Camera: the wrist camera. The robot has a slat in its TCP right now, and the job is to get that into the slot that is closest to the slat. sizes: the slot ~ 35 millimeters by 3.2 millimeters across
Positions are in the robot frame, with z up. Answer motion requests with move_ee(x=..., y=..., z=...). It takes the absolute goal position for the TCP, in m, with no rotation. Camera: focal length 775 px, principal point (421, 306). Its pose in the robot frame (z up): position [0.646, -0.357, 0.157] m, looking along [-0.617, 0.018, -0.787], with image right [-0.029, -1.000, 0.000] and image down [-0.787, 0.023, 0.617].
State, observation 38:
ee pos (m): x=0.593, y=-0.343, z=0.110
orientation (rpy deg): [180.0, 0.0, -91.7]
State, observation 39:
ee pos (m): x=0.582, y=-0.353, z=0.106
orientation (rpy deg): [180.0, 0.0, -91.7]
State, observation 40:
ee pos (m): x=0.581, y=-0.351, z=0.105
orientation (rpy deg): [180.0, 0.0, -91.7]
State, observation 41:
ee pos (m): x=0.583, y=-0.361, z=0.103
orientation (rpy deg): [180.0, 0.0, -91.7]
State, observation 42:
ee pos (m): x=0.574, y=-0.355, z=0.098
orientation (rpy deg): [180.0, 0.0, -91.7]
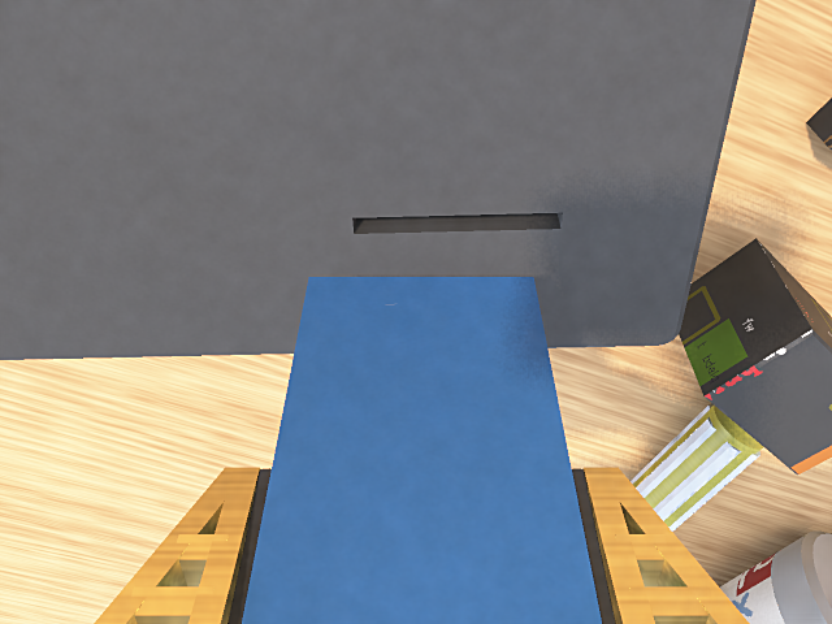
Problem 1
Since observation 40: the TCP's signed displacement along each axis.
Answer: x=-0.007, y=-0.004, z=-0.007

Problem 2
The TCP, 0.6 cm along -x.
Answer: move_ee(x=0.568, y=-0.355, z=0.098)

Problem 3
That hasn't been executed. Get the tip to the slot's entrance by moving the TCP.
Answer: move_ee(x=0.575, y=-0.361, z=0.083)
